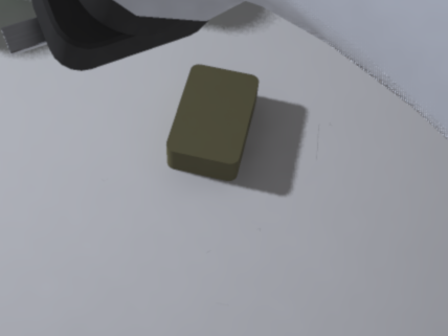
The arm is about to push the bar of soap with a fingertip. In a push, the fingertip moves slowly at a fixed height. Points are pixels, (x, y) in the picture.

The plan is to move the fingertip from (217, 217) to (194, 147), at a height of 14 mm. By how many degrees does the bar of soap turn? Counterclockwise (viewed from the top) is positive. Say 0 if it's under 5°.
-10
